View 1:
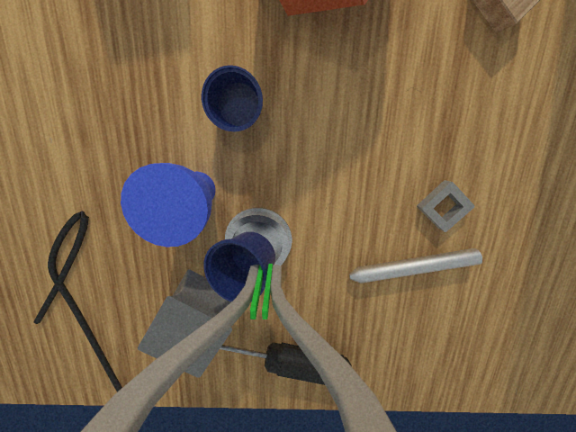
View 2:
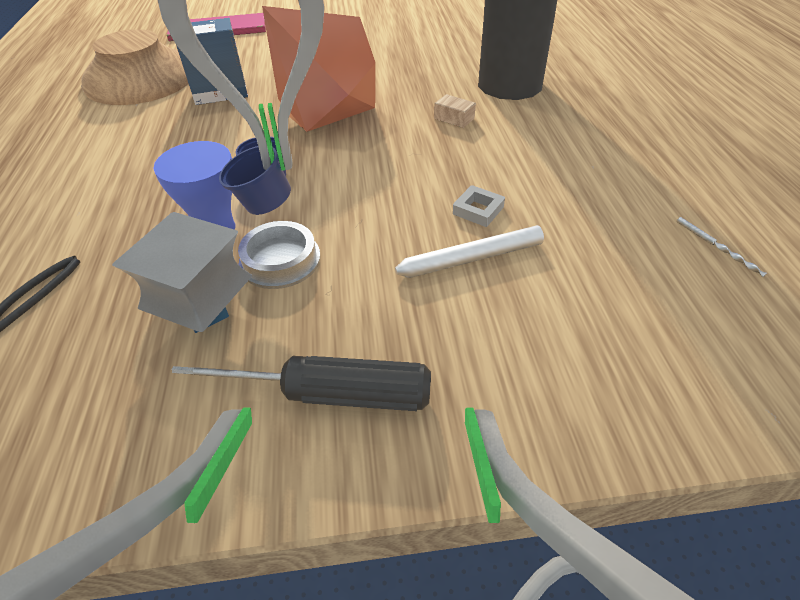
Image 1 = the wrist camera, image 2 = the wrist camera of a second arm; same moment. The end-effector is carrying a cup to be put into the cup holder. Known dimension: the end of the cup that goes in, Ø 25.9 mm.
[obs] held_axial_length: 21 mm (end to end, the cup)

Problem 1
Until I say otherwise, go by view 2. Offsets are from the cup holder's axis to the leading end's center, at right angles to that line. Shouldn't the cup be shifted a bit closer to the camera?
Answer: Yes
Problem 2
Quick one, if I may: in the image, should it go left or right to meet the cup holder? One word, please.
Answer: left
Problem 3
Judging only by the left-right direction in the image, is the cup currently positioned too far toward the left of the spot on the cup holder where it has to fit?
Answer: No
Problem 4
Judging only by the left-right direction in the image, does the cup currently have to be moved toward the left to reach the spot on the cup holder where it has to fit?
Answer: Yes
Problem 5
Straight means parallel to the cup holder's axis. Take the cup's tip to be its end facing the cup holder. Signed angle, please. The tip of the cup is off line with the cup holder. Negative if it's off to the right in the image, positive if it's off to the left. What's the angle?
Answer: -17°
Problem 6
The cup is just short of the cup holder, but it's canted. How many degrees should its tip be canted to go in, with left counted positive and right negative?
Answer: +17°
